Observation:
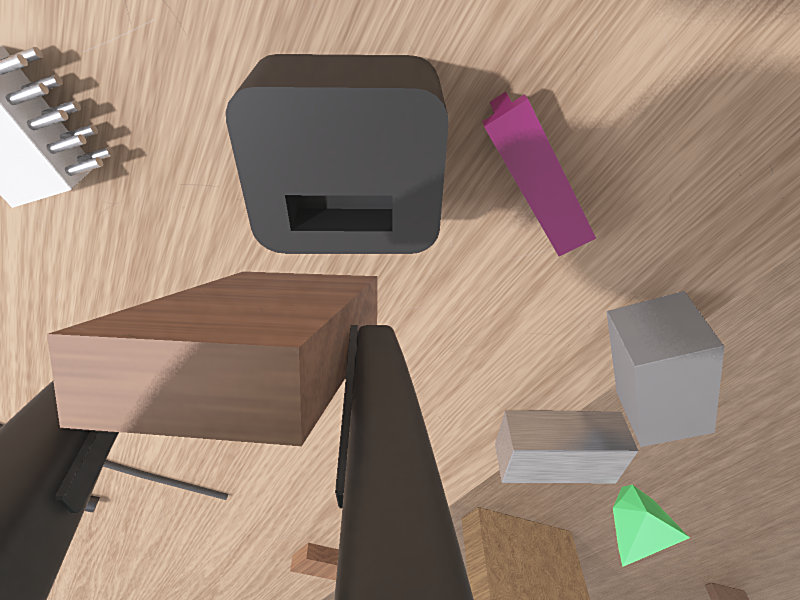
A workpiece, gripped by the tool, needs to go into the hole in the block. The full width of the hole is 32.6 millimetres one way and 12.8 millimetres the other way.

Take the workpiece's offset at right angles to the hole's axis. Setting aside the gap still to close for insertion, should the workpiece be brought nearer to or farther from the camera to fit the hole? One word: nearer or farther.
farther

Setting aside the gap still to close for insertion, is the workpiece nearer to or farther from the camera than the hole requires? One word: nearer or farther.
nearer

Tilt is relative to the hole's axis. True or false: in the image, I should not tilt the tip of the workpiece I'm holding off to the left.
False

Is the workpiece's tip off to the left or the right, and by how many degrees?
The right, 14°

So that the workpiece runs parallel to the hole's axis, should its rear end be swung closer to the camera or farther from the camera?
farther

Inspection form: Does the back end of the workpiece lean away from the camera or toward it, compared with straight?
The back end leans 28° toward the camera.
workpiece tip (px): (309, 300)
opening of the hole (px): (340, 213)
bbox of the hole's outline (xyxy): [284, 195, 392, 231]
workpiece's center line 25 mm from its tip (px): (267, 327)
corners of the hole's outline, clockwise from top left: (284, 195), (392, 195), (392, 231), (290, 231)
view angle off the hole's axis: 32 degrees
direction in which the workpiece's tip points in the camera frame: [0.12, -0.20, 0.97]
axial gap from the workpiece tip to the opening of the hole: 44.6 mm
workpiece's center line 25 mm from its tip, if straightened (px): (292, 384)
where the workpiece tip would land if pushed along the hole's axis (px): (328, 203)
